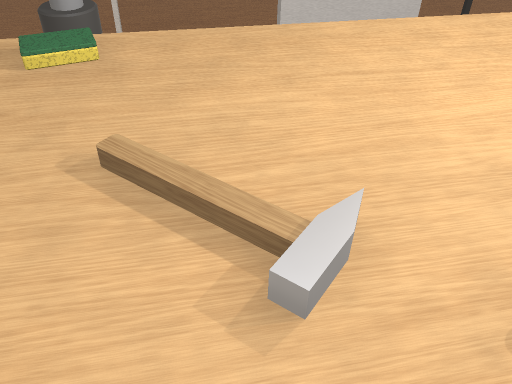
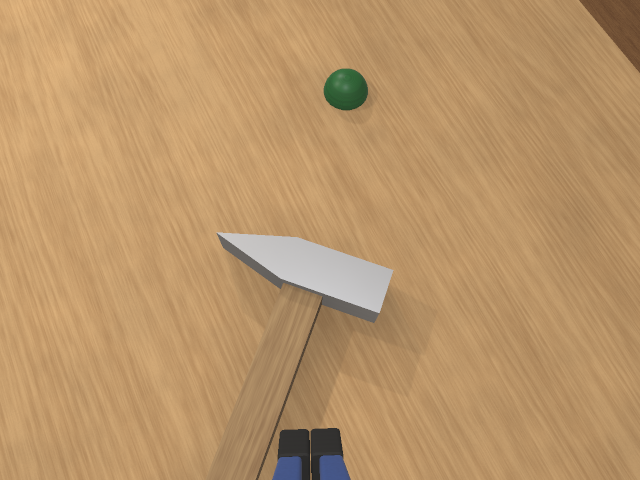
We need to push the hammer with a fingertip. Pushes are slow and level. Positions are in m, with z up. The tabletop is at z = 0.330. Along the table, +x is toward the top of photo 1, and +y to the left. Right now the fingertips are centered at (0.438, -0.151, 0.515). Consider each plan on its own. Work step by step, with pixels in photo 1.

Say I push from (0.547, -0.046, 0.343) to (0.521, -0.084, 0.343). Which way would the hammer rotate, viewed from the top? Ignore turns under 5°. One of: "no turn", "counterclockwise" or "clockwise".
Center of mass: (305, 244)
Path: (89, 143) to (123, 160)
Looking along the push, its line passes 0.001 m right of the center of mass.
That leaves almost no lever to turn it.
Answer: no turn

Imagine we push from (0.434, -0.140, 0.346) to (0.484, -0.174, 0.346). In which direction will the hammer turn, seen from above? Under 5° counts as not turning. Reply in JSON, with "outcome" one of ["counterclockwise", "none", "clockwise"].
Center of mass: (305, 244)
Path: (170, 224) to (219, 184)
Looking along the push, its line passes 0.094 m left of the center of mass.
Pushing on the left turns it clockwise.
Answer: {"outcome": "clockwise"}

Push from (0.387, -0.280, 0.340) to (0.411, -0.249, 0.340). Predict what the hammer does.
Center of mass: (305, 244)
Path: (362, 279) to (315, 253)
Looking along the push, its line passes 0.001 m right of the center of mass.
That leaves almost no lever to turn it.
Answer: It slides along with almost no turn.
